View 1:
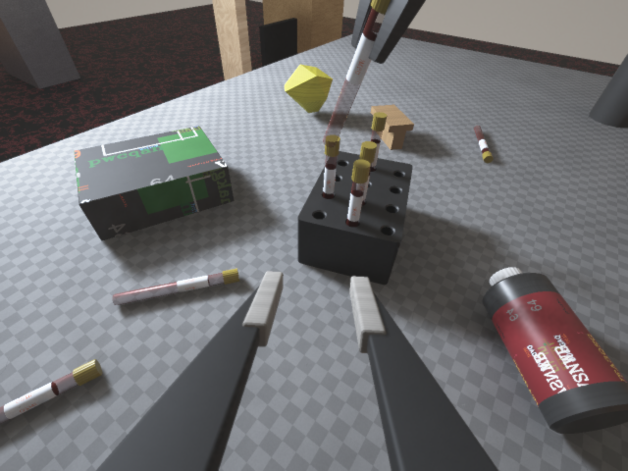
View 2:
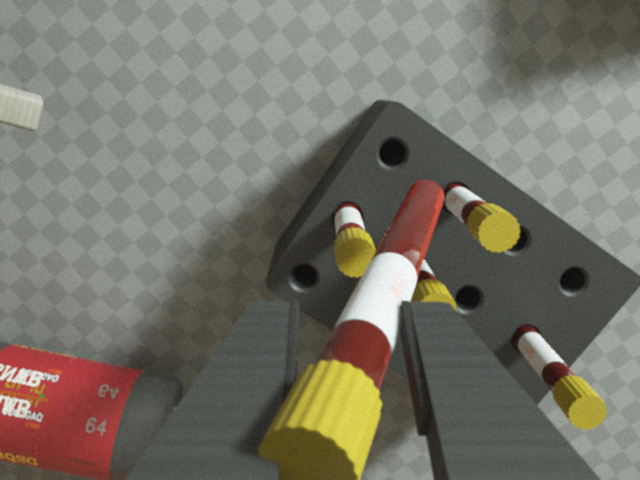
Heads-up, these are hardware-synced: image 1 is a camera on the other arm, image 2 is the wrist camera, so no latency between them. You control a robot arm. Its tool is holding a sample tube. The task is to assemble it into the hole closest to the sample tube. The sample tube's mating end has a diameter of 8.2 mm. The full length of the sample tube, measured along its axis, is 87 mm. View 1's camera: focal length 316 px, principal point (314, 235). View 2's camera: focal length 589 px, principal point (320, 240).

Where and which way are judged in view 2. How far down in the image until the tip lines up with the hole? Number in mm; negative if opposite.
-4

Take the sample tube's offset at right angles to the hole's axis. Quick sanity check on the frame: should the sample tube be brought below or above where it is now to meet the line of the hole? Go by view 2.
Above

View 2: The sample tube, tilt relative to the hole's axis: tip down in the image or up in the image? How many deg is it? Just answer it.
Up, 8°

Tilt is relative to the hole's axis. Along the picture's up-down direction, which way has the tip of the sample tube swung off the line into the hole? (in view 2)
Upward

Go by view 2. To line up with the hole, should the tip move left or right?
Left

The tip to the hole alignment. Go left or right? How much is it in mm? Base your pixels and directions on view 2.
Left, 1 mm

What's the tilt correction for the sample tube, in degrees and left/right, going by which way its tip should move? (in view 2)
17° left
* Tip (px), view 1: (328, 143)
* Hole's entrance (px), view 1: (319, 214)
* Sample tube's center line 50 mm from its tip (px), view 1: (359, 66)
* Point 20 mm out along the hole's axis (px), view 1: (320, 192)
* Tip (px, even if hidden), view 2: (426, 195)
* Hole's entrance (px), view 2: (392, 153)
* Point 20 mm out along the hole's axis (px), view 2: (401, 160)
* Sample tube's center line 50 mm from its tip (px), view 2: (382, 296)
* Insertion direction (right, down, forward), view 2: [0.00, -0.24, 0.97]
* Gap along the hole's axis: 56 mm
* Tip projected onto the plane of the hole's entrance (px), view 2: (395, 165)
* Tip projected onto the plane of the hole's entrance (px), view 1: (323, 213)

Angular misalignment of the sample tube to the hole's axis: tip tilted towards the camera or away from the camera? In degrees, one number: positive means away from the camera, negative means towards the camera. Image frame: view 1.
13

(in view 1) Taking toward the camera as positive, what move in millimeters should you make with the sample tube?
2 mm

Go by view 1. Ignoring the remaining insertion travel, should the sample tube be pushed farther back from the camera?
No.
